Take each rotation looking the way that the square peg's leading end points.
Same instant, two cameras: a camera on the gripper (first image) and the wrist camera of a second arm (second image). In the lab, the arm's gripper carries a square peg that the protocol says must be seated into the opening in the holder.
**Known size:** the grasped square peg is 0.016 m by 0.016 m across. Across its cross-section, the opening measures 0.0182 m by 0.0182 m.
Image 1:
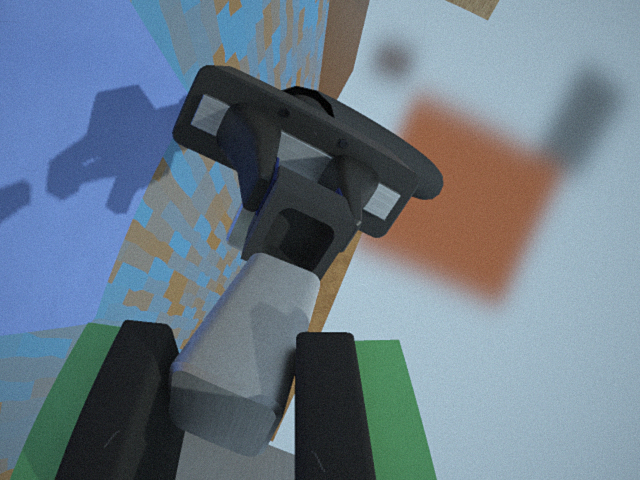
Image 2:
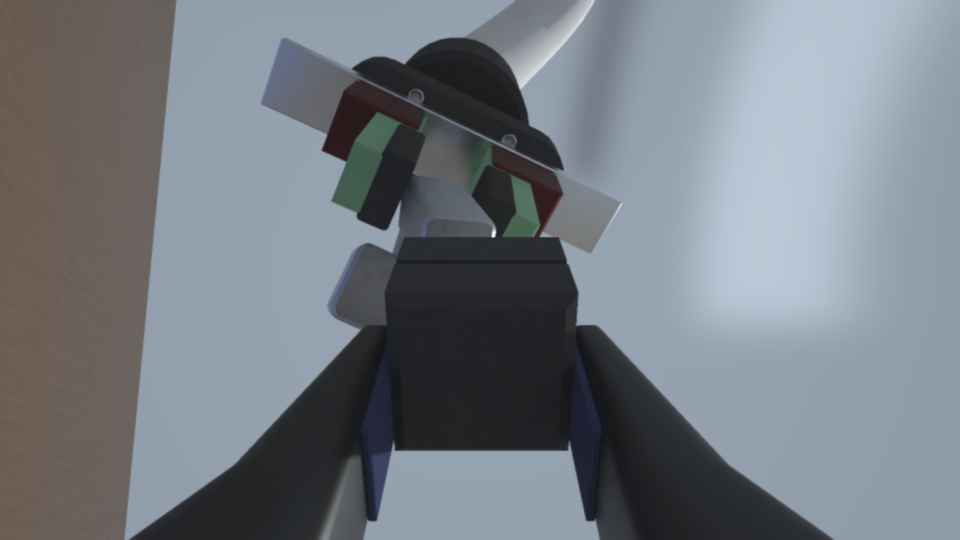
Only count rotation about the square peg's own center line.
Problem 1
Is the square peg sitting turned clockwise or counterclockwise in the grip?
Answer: clockwise
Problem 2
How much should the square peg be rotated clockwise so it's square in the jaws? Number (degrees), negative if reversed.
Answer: -17
